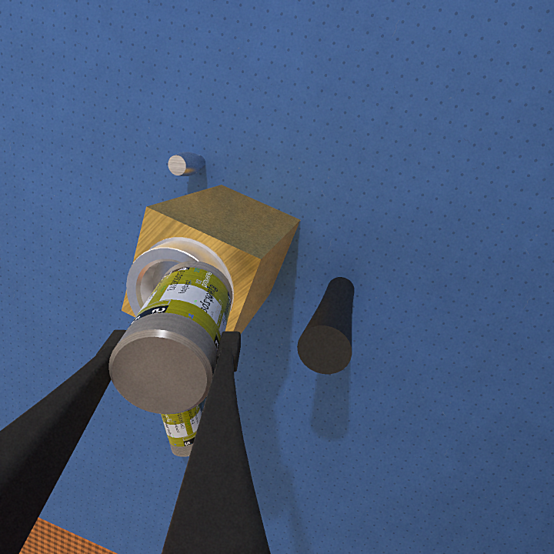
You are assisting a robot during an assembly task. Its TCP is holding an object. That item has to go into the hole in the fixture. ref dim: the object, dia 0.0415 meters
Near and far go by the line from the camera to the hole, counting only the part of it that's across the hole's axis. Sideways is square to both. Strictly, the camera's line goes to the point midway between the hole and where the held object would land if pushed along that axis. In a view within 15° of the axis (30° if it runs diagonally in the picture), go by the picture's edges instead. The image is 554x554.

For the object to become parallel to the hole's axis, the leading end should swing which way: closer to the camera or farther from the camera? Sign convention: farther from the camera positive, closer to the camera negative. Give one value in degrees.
-8
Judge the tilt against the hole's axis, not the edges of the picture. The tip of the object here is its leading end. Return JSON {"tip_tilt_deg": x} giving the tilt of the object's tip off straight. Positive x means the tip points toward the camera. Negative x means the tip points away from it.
{"tip_tilt_deg": -8}
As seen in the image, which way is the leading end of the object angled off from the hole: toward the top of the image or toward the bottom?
top
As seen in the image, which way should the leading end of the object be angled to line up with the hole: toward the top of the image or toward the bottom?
bottom
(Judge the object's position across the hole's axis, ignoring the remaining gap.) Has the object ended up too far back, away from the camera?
No
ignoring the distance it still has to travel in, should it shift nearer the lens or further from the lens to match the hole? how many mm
further from the lens, 21.2 mm
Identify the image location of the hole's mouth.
(171, 297)
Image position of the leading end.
(196, 293)
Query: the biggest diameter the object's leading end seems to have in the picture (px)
66 px
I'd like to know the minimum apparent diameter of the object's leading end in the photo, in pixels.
57 px
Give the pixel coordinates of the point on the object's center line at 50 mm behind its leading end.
(175, 341)
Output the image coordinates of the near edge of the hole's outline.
(196, 277)
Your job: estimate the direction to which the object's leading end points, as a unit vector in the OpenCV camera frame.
[0.01, -0.40, 0.92]
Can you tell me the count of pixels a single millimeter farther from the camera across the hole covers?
1.4
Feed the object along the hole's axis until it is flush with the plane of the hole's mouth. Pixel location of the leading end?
(202, 288)
